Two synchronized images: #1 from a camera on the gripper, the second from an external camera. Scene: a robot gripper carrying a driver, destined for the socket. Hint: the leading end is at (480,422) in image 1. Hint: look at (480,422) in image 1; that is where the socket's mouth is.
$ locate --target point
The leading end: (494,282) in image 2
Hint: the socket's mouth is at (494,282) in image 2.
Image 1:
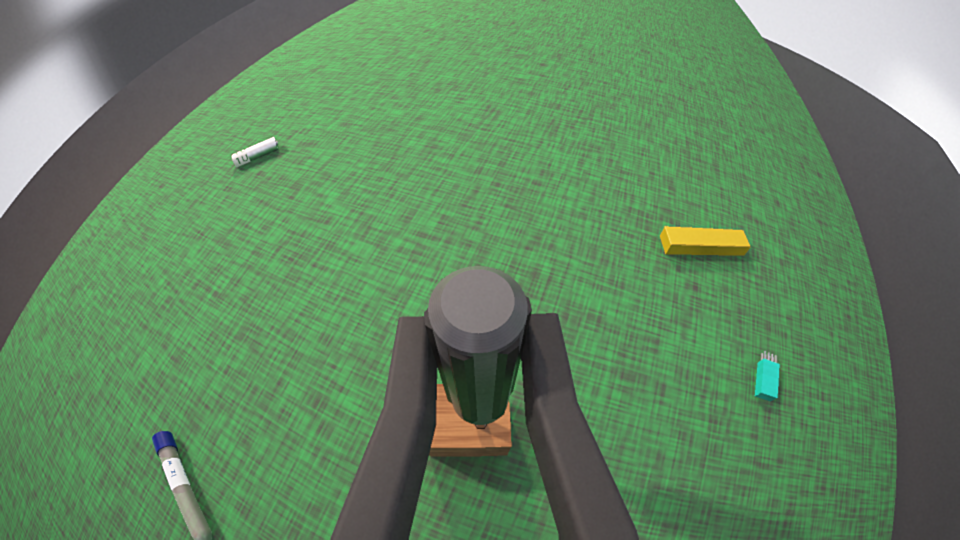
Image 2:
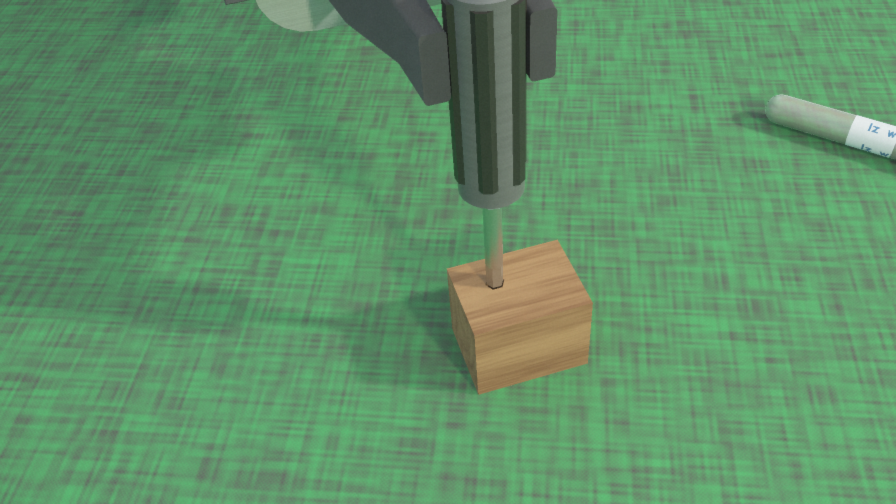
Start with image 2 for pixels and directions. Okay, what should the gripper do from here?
It's lined up and straight, so guide it straight in.
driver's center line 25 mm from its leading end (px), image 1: (480,410)
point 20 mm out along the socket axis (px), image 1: (480,413)
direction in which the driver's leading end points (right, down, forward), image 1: [0.01, 0.59, 0.81]
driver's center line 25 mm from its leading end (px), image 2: (492,231)
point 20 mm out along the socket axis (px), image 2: (493,242)
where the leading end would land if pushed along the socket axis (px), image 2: (494,282)
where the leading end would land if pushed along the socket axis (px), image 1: (480,422)
